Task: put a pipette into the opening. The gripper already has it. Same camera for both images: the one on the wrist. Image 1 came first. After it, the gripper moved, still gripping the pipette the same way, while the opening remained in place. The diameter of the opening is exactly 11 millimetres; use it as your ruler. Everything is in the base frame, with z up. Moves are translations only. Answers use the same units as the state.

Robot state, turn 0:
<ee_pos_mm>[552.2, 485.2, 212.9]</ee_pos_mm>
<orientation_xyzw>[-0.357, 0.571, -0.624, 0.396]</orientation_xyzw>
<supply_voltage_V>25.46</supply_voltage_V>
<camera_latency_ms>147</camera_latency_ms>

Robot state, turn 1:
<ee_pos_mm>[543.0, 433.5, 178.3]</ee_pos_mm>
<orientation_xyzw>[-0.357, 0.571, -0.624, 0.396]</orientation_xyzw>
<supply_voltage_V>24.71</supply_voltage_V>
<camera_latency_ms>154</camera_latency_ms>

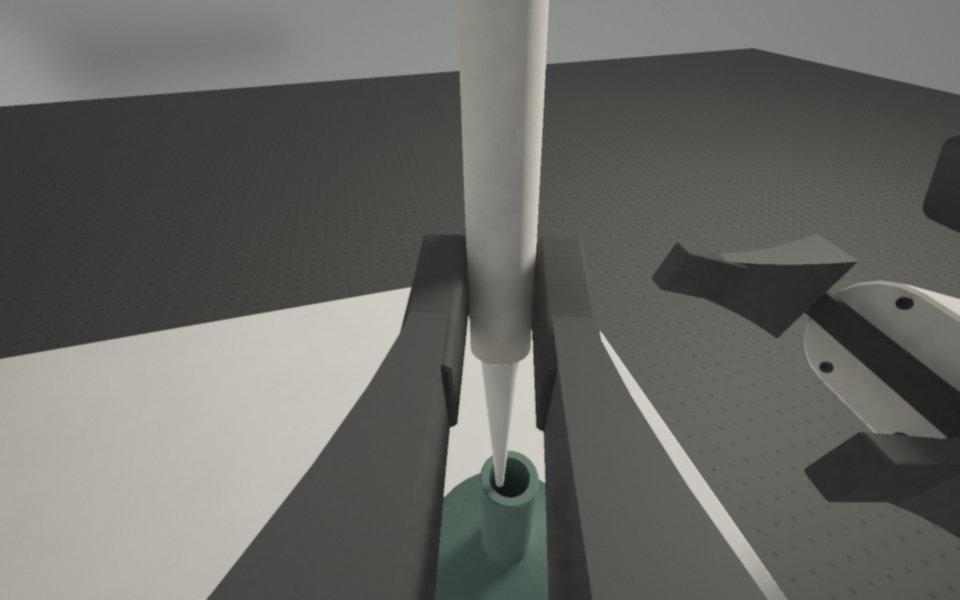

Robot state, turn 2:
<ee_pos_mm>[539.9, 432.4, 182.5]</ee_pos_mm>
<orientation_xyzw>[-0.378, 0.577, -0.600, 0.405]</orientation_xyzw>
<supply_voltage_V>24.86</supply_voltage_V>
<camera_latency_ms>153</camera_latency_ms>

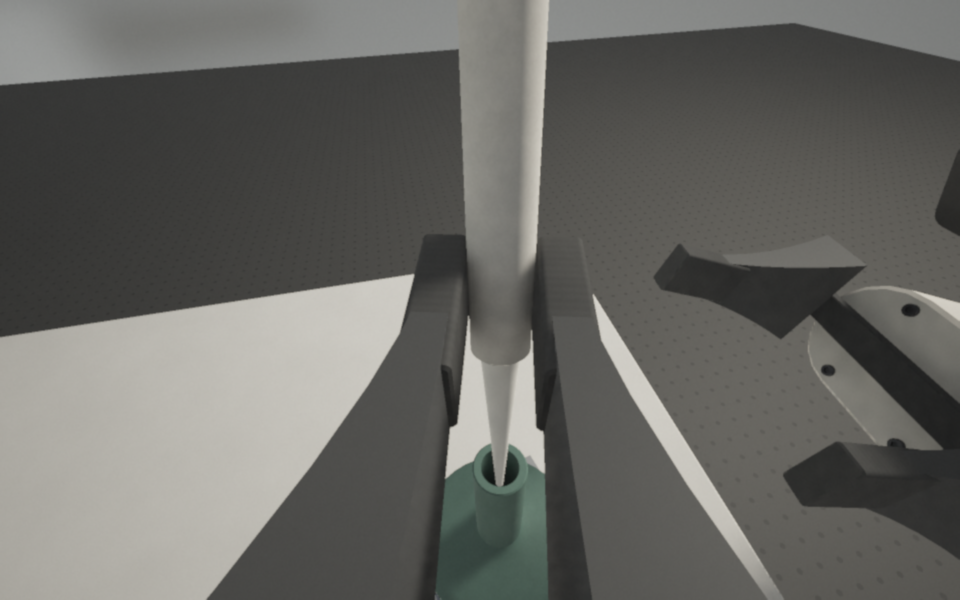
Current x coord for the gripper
539.9 mm

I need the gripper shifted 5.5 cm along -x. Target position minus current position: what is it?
[-55.0, 0.0, 0.0]

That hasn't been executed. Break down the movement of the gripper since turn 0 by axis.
[-12.3, -52.8, -30.4]
